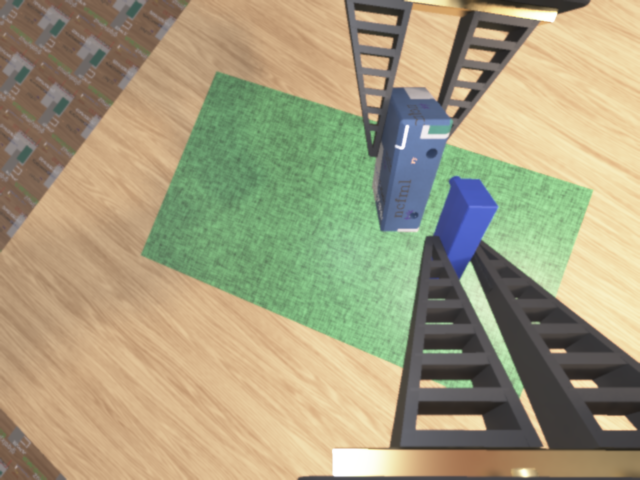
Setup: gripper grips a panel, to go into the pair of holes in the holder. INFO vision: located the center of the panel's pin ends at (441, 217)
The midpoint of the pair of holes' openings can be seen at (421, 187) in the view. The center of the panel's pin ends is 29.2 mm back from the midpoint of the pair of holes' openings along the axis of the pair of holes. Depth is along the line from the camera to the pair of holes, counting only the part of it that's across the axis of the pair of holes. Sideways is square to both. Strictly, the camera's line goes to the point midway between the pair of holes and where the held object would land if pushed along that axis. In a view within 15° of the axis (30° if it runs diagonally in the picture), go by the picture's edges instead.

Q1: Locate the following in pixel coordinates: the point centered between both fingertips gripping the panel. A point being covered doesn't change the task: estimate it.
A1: (449, 238)

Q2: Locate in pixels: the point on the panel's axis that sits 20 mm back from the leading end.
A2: (451, 243)

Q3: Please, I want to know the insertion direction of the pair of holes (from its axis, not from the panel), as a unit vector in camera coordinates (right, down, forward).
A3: [0.04, -0.70, 0.71]

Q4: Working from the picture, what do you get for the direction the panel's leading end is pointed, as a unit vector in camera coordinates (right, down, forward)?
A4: [0.08, -0.68, 0.73]

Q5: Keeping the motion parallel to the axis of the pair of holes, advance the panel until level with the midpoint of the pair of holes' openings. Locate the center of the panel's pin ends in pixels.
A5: (427, 185)

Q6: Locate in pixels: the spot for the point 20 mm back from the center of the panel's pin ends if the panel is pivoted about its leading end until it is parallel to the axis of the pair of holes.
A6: (453, 244)

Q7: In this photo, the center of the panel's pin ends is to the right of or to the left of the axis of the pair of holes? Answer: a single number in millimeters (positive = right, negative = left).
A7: +3

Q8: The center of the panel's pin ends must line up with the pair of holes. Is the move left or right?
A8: Left

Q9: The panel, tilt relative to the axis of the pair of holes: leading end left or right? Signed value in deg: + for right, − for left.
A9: +1.1

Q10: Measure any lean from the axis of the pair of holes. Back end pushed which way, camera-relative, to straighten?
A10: Away from the camera.
